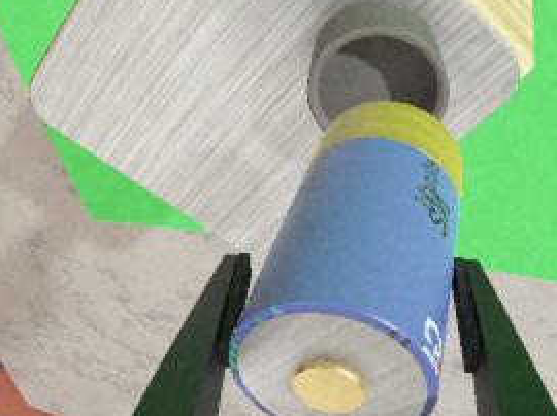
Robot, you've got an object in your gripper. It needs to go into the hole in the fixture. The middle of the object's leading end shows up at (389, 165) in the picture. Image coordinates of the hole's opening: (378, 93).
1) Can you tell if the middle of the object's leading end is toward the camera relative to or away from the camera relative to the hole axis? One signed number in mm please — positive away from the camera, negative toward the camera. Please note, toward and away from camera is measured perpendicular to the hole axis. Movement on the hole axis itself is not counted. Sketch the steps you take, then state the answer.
Leading end at (389, 165), hole at (378, 93)
Gap along the axis ≈ 32.0 mm
Pushed straight in, it lands at (384, 94)
Its miss has a component of 0.6 px away from the camera
Scale that way ≈ 4.05 px/mm
Offset = 0.6 / 4.05 = 0.1 mm
Answer: 0.1

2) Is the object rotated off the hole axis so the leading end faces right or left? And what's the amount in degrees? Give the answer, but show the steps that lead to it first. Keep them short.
Leading end at (389, 165)
50 mm back along its center line: (330, 383)
If it were straight, that would be at (403, 383)
The difference has a component of 73.7 px left
At about 8.41 px/mm, that's 73.7 / 8.41 = 8.8 mm
Its tail end leans asin(8.8 / 50) = 10° that way, so its leading end points right
Answer: right, 10°

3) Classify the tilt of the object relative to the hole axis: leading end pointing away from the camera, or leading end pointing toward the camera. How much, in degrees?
0°
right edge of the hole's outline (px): (439, 90)
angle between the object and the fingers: 10°
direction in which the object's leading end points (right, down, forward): [0.20, -0.72, 0.66]
